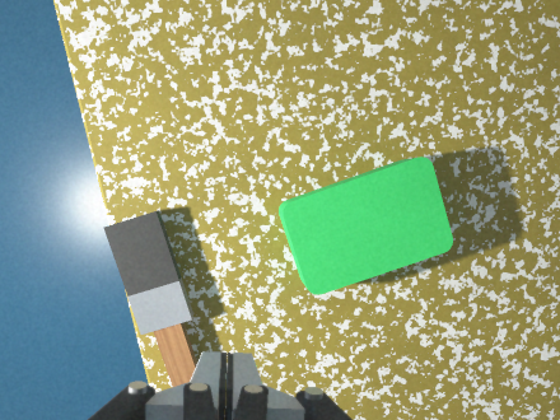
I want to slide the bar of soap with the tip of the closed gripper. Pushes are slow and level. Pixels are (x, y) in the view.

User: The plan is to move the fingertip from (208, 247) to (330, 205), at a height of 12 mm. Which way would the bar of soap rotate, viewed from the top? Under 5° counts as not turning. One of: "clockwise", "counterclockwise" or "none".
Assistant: clockwise

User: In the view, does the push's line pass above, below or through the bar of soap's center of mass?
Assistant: Above it

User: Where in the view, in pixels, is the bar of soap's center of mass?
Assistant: (362, 225)
